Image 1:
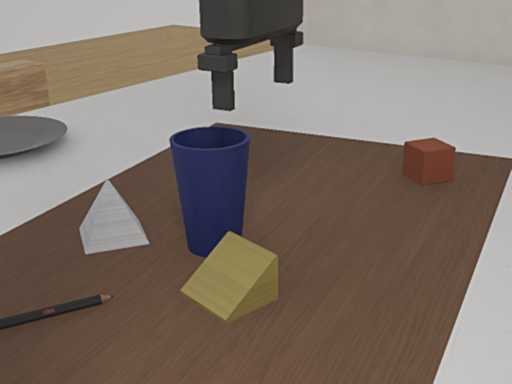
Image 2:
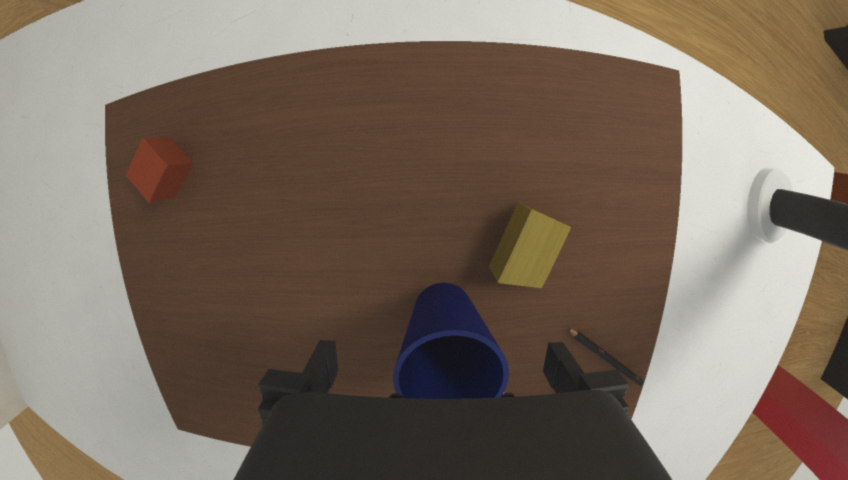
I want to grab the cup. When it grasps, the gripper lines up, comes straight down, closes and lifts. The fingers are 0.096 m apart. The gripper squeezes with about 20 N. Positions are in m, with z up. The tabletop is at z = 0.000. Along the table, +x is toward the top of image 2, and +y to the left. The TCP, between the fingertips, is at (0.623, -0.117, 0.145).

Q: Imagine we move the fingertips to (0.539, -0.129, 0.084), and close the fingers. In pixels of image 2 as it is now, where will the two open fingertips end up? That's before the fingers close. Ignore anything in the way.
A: (385, 408) and (517, 407)

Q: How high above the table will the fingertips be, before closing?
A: 0.084 m

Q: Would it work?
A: No.

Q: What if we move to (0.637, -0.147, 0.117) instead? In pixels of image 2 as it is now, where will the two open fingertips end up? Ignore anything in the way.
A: (403, 304) and (583, 303)

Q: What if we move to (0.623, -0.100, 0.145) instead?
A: (301, 353) and (510, 359)

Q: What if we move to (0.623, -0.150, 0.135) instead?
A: (408, 347) and (596, 341)

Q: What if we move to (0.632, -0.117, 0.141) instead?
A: (336, 334) and (545, 336)

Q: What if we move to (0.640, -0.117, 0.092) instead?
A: (355, 281) and (520, 283)

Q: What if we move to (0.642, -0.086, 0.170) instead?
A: (242, 343) and (492, 356)

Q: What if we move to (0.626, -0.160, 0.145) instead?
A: (430, 352) and (622, 343)
